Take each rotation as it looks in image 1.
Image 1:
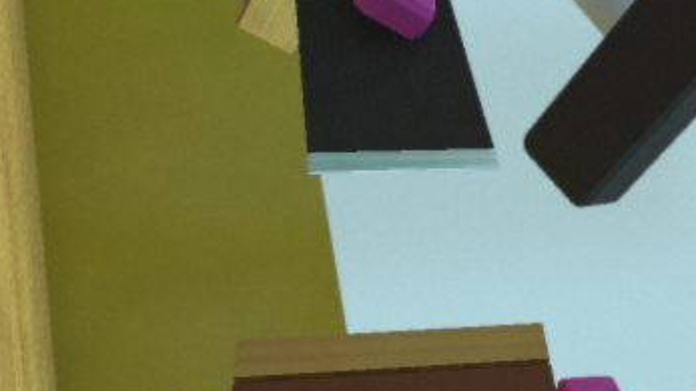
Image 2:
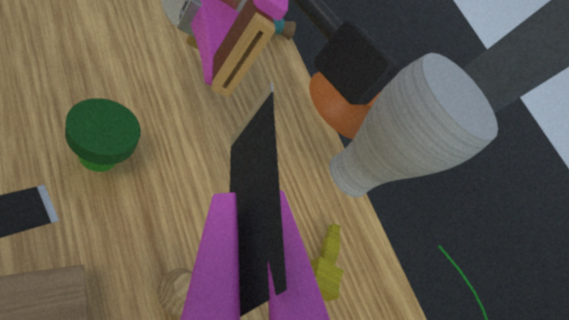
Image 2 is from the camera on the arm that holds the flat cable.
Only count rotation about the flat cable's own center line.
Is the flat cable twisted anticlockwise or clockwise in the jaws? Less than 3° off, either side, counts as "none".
Anticlockwise

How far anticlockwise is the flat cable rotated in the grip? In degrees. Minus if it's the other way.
29.6
